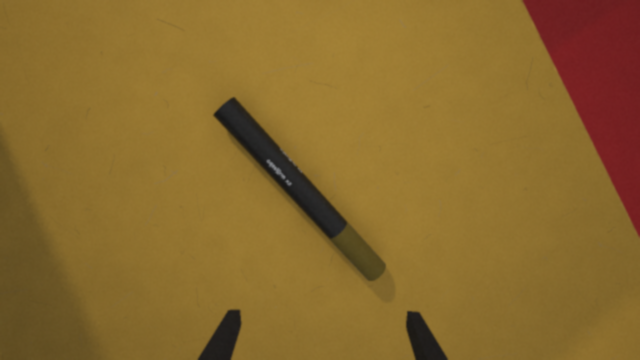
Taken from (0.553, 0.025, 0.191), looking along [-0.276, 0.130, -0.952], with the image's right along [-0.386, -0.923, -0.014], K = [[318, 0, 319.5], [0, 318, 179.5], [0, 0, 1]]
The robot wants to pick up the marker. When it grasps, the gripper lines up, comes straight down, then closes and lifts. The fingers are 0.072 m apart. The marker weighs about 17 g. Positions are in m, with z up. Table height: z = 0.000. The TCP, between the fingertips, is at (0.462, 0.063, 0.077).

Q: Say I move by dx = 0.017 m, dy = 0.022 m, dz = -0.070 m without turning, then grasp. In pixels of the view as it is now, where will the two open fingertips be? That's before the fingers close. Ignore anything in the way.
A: (225, 229) and (338, 230)

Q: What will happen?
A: A finger hits the marker on the way in.

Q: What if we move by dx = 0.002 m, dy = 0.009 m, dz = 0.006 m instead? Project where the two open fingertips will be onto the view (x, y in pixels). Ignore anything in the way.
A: (215, 330) and (387, 332)

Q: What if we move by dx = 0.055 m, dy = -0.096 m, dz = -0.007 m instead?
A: (407, 109) and (604, 110)

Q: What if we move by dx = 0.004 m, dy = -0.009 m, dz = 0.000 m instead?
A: (255, 303) and (424, 304)

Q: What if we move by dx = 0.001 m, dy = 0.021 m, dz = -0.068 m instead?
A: (236, 250) and (348, 251)

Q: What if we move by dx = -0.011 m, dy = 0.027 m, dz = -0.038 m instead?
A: (223, 298) and (350, 299)

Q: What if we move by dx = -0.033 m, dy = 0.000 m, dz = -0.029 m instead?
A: (281, 324) and (412, 326)
